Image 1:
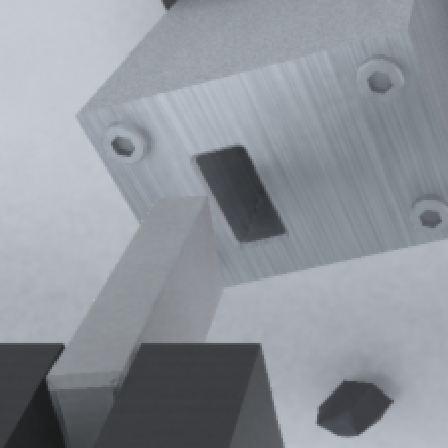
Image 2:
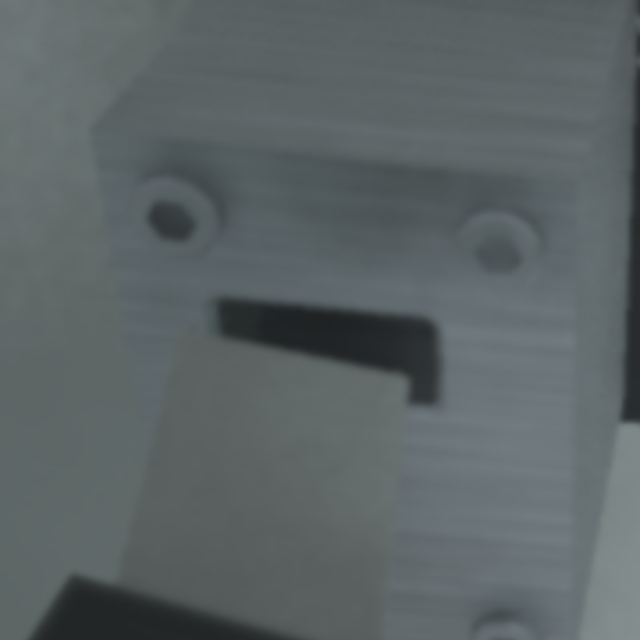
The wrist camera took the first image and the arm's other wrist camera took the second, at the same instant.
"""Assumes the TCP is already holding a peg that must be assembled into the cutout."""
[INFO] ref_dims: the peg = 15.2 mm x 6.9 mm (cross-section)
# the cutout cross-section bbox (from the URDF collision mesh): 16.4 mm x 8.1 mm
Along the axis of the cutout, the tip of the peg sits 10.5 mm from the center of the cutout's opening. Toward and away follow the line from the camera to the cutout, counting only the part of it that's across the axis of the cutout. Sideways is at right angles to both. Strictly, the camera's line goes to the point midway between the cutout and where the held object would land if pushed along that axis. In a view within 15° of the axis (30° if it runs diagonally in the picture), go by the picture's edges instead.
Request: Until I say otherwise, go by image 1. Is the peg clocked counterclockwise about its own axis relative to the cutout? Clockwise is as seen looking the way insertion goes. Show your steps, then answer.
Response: Across its leading end, its midline runs from (170, 244) to (214, 241)
Matched to the cutout, that would run from (172, 248) to (212, 236)
So it's rolled about 15° clockwise
Final answer: No
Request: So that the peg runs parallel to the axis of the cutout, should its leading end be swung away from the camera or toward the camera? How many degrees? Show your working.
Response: If it were straight, the peg would be seen about 40° from end-on
It's seen about 28° from end-on
Its back end leans 40 - 28 = 12° toward the camera, so its leading end points away from the camera
Final answer: Toward, 12 degrees
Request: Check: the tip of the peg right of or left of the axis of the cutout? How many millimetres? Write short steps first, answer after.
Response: Leading end at (192, 242), cutout at (240, 199)
Gap along the axis ≈ 10.5 mm
Pushed straight in, it lands at (212, 203)
Its miss has a component of 23.5 px left
Scale that way ≈ 6.84 px/mm
Offset = 23.5 / 6.84 = 3.4 mm
Final answer: Left, 3.4 mm
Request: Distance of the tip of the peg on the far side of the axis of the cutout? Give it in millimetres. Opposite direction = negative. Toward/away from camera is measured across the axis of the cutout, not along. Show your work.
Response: Image 1: leading end at (192, 242), cutout at (240, 199)
Image 2: leading end at (291, 381), cutout at (327, 358)
Let g be the gap along the axis, d the offset away from image 1's camera, and s the offset to the right in image 1
s ≈ -3.4 mm
In image 1 it looks 8.5 mm out along the axis: 0.58 g + 0.81 d + 0.02 s = 8.5
In image 2 it looks 2.5 mm out along the axis: 0.57 g - 0.3 d + 0.76 s = 2.5
Solving: g = 10.5 mm, d = 3.0 mm
Final answer: +3.0
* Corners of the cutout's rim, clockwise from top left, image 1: (191, 159), (242, 147), (286, 236), (238, 247)
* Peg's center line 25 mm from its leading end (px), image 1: (149, 335)
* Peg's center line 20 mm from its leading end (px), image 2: (253, 592)
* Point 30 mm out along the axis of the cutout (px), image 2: (210, 606)
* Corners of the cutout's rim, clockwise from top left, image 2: (212, 302), (433, 323), (437, 412), (224, 392)
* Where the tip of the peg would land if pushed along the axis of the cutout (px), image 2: (328, 307)
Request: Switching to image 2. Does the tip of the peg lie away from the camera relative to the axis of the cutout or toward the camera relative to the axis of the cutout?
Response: Toward
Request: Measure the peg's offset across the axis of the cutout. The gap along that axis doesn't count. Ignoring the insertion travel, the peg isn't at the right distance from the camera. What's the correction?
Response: Move it farther from the camera.
